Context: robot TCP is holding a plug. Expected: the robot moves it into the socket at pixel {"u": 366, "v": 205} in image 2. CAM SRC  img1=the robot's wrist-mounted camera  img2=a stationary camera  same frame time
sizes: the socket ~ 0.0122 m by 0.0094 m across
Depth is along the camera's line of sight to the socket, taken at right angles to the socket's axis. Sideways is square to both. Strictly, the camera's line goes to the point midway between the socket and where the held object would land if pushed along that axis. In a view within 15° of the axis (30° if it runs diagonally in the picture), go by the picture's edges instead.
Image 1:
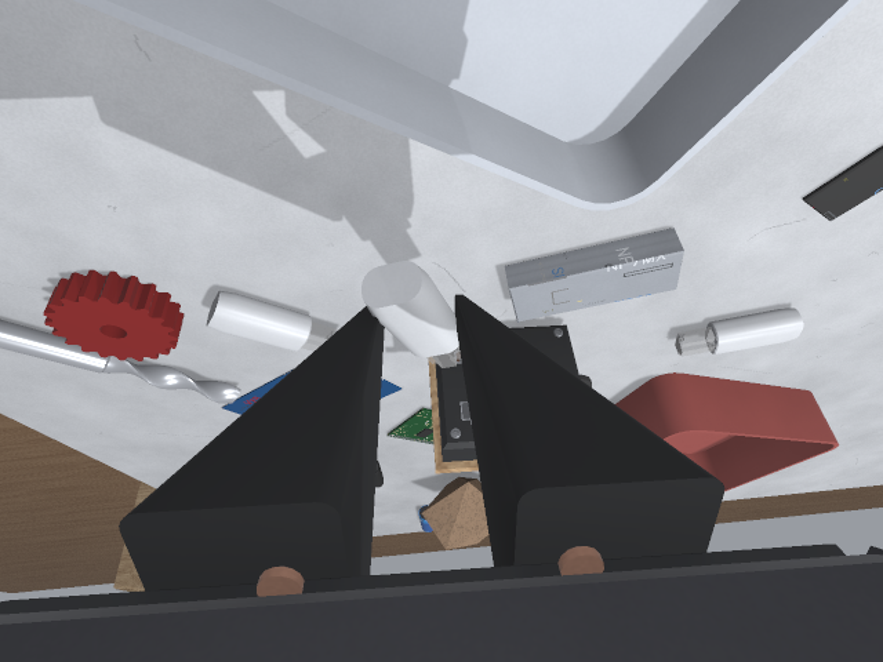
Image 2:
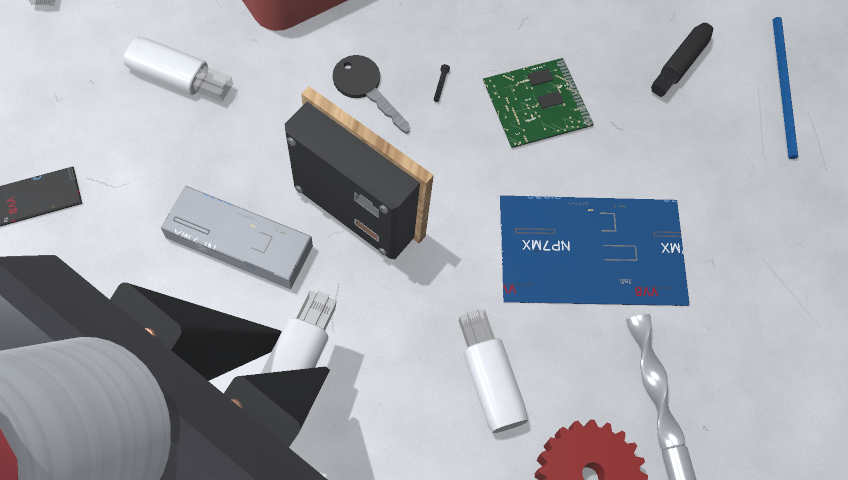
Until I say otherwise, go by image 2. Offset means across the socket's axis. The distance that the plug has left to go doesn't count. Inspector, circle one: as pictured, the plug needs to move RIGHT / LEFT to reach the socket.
Left
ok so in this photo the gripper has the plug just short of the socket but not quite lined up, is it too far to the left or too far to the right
too far to the right
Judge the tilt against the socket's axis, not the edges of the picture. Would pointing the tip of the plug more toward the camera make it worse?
No
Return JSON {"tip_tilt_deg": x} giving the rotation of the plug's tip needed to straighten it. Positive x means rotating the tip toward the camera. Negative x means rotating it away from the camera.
{"tip_tilt_deg": 15}
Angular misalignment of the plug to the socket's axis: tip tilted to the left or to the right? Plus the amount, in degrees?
14 degrees left
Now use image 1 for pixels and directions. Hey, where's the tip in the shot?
[448, 352]
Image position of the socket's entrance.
[477, 410]
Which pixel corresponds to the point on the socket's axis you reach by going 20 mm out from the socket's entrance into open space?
[480, 387]
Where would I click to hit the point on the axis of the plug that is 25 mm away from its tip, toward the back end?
[425, 324]
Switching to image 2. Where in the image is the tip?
[323, 299]
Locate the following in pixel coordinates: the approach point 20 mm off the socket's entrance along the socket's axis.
[335, 238]
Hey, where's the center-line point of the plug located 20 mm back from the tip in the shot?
[303, 339]
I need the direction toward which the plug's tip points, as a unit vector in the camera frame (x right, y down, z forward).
[0.33, -0.77, 0.55]
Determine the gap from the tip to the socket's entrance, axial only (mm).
43.0
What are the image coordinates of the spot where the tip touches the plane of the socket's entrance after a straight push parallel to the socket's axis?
[389, 224]
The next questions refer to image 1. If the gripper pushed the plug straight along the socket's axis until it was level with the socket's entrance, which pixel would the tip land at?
[446, 406]
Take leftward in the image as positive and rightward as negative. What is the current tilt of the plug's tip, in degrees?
-15°
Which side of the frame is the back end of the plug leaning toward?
Left
